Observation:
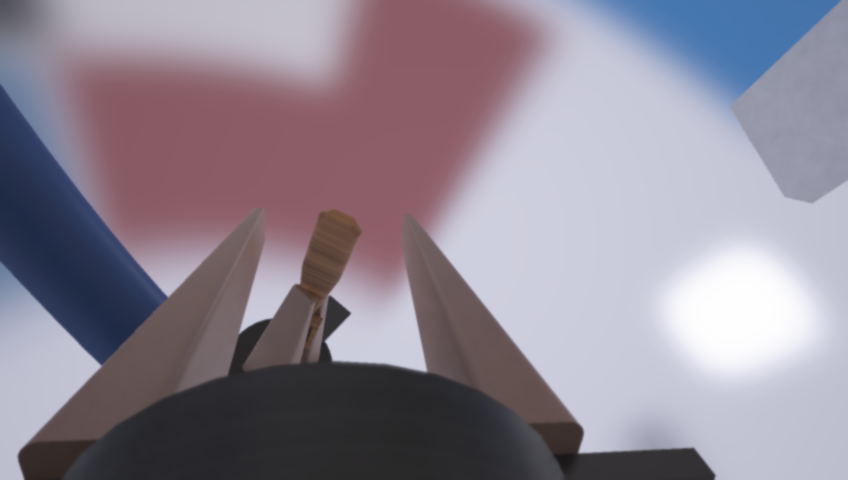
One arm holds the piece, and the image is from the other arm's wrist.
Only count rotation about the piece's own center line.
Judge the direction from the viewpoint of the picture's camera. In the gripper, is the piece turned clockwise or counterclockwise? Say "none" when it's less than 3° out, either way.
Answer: Counterclockwise
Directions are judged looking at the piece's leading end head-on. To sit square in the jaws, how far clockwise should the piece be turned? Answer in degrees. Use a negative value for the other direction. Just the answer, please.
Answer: 18
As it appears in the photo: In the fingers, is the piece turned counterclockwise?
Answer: Yes
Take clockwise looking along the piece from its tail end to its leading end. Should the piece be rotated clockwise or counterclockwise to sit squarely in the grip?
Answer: Counterclockwise
